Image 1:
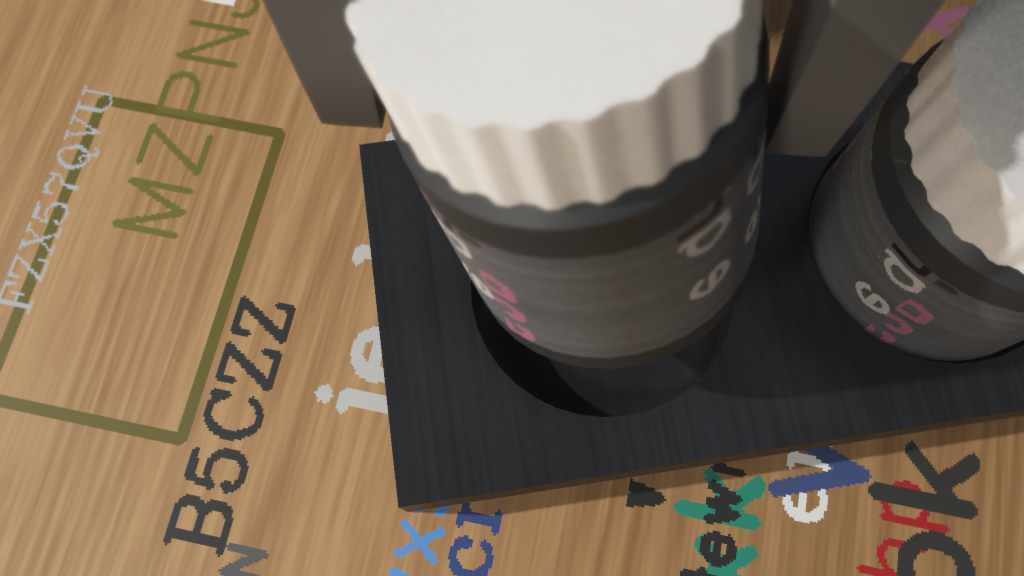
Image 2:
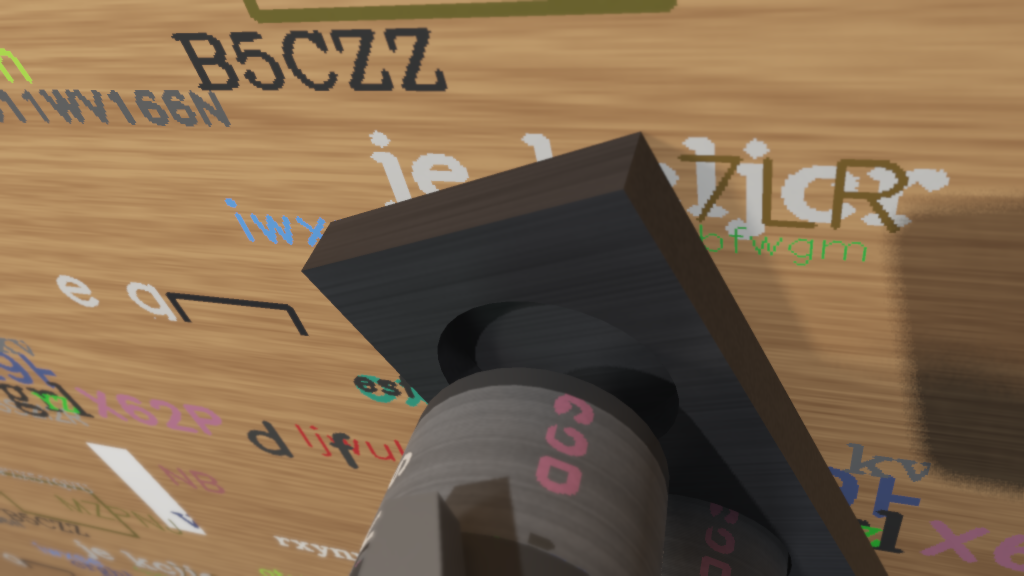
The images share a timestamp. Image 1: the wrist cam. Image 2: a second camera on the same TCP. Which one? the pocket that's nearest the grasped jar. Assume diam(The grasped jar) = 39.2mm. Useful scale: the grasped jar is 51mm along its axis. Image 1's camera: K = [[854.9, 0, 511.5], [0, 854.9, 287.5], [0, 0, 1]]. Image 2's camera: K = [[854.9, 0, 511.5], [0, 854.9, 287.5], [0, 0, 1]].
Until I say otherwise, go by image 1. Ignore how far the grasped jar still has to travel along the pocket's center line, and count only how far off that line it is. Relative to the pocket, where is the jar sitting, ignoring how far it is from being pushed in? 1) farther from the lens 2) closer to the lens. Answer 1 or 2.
1
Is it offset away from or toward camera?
Away
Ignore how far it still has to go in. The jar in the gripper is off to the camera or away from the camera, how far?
Away from the camera, 1.6 mm.
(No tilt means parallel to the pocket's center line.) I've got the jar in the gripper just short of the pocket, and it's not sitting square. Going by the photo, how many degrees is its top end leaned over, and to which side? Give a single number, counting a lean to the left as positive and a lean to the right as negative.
15°
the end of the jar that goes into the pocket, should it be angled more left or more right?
left
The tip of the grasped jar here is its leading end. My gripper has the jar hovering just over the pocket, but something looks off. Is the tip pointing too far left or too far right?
Too far right.
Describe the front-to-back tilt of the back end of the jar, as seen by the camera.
Leaning away from the camera
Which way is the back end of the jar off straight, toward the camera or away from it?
Away from the camera, by 5°.
